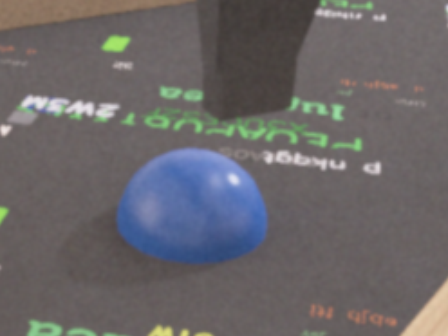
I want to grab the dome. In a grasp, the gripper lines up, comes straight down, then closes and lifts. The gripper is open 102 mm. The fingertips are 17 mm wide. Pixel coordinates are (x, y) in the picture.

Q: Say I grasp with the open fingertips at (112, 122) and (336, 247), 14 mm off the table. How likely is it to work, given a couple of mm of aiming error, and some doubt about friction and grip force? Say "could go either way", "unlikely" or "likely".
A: could go either way
